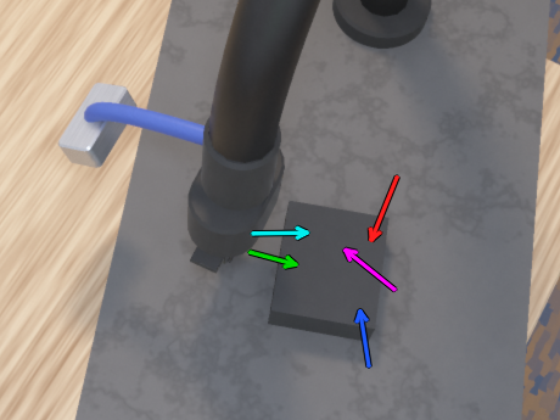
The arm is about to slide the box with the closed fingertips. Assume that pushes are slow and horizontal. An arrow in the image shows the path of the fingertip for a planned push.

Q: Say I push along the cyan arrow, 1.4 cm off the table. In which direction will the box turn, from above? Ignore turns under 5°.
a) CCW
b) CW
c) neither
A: b
